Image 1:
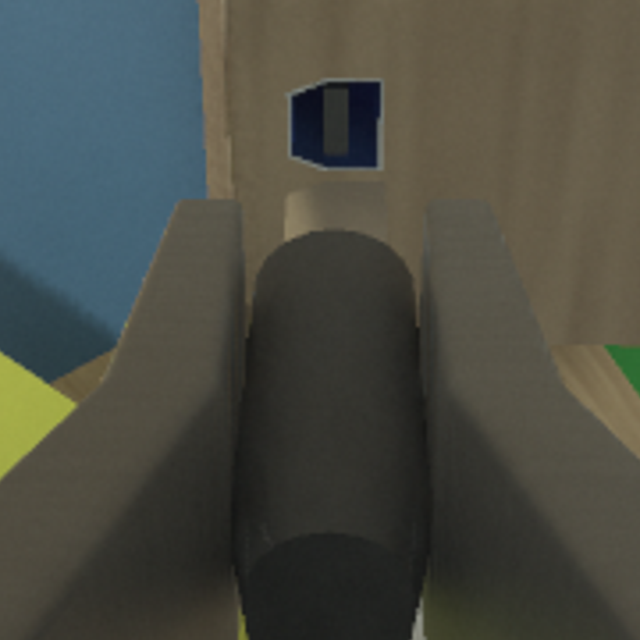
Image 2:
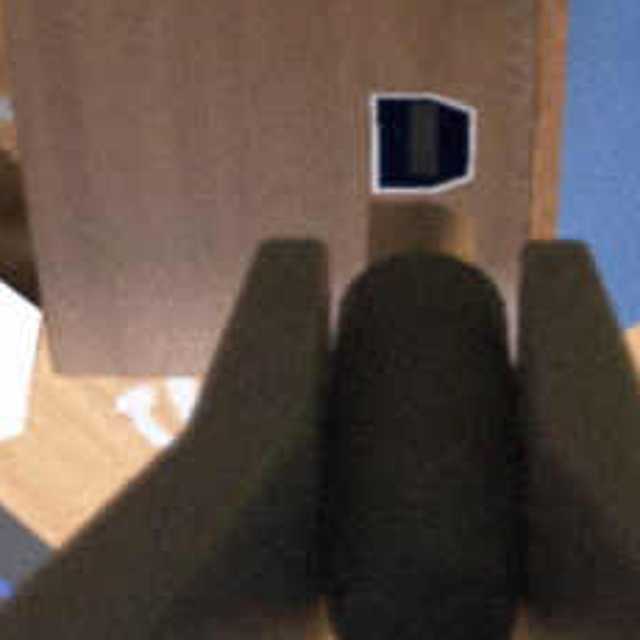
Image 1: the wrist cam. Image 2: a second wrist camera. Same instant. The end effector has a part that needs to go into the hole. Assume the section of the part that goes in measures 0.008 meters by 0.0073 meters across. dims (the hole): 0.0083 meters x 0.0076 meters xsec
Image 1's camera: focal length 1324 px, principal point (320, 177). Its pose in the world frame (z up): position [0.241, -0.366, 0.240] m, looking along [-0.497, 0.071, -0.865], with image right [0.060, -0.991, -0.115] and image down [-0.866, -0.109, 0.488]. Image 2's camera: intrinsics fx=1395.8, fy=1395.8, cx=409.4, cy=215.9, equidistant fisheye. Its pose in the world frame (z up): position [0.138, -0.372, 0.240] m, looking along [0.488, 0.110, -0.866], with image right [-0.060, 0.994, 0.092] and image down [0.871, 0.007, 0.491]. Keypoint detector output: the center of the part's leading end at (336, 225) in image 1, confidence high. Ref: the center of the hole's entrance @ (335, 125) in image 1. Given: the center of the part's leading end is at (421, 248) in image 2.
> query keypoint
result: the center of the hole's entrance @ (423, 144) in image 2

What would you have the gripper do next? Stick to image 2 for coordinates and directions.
It's lined up and straight, so guide it straight in.
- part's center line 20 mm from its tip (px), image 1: (333, 392)
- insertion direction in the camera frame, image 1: [0.01, -0.49, 0.87]
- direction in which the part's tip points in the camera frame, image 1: [0.02, -0.49, 0.87]
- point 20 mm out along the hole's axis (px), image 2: (423, 273)
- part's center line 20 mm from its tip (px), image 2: (422, 422)
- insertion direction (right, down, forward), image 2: [0.01, -0.49, 0.87]
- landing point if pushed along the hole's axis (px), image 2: (421, 144)
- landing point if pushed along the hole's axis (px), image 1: (336, 125)
